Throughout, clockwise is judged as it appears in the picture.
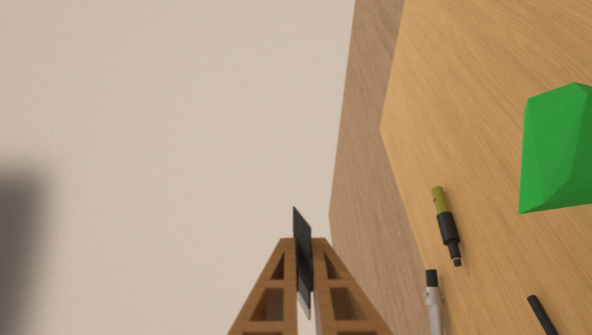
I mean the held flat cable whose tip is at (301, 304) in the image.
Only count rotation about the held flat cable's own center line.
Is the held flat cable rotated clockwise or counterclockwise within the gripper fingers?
counterclockwise

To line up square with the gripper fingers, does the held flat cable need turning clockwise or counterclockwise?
clockwise
